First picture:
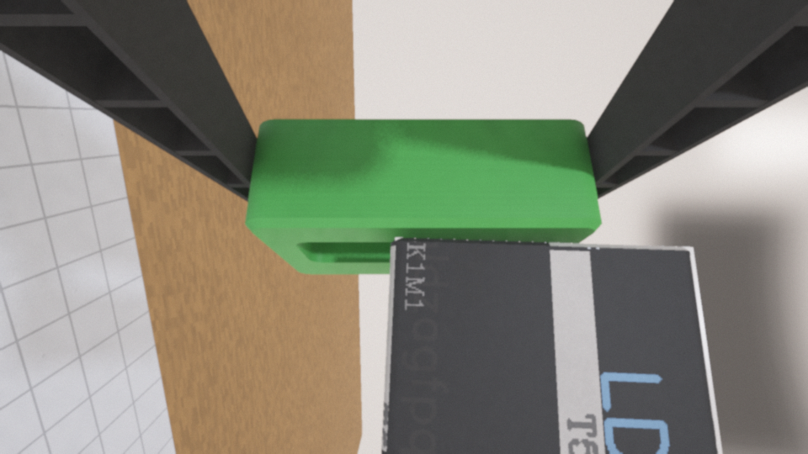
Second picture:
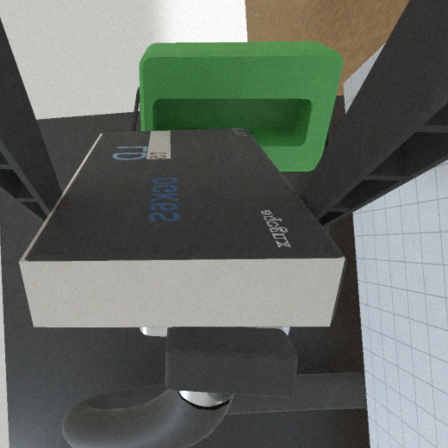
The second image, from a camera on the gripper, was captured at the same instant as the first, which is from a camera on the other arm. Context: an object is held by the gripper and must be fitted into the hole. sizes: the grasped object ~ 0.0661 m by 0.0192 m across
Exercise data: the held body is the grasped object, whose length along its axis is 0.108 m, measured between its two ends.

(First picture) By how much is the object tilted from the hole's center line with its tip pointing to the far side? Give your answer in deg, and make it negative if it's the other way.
-5
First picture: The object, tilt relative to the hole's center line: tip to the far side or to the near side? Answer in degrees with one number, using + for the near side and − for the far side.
+5
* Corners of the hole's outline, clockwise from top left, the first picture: [292, 242], [564, 242], [537, 262], [311, 262]
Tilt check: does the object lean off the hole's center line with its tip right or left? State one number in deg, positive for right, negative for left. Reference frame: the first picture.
+3
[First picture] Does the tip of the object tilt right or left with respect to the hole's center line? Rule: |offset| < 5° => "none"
none
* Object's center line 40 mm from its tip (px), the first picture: [535, 429]
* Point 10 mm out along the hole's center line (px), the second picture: [232, 130]
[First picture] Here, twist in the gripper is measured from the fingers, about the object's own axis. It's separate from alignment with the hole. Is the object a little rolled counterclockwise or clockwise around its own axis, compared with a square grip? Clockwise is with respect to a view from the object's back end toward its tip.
Counterclockwise
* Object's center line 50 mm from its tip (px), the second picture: [176, 191]
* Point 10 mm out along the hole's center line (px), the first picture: [427, 289]
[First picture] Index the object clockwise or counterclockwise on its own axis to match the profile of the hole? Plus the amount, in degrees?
Clockwise, 1°
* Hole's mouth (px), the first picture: [426, 253]
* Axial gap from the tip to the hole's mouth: 2.3 mm
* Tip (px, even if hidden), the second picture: [174, 150]
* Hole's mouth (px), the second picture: [230, 123]
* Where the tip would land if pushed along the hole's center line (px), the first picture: [527, 240]
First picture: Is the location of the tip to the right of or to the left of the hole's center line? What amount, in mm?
Right, 25.9 mm
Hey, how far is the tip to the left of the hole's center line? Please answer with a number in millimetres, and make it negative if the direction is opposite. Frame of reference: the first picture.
-25.9
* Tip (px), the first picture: [528, 249]
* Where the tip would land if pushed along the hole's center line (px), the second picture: [174, 148]
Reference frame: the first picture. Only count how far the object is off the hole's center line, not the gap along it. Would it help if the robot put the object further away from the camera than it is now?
Yes
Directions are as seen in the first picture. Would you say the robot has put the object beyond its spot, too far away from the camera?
No
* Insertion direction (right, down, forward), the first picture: [0.00, -0.94, 0.33]
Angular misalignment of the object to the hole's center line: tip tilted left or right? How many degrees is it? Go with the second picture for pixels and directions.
Left, 3°
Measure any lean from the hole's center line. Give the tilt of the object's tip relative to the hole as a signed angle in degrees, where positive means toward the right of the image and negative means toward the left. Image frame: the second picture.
-3°
